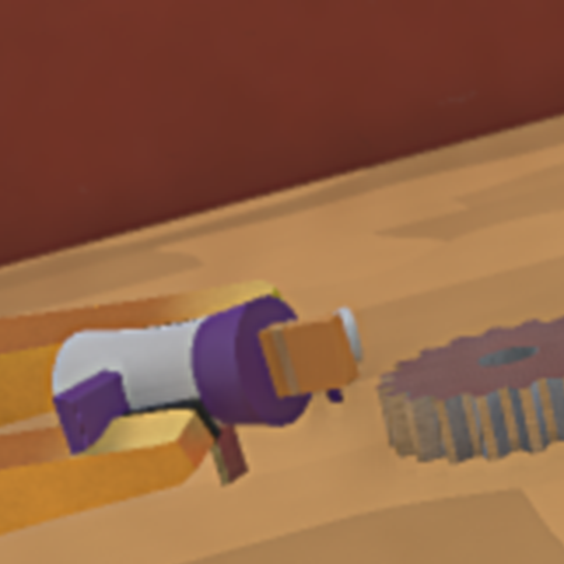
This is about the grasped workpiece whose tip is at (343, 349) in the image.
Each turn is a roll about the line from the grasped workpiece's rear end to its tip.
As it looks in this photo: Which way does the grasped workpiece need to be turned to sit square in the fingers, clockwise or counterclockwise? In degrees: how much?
20° counterclockwise

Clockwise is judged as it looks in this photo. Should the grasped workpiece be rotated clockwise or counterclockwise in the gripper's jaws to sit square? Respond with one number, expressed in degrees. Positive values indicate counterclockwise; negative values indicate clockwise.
20

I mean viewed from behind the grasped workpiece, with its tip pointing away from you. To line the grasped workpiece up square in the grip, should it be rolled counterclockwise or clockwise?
Clockwise
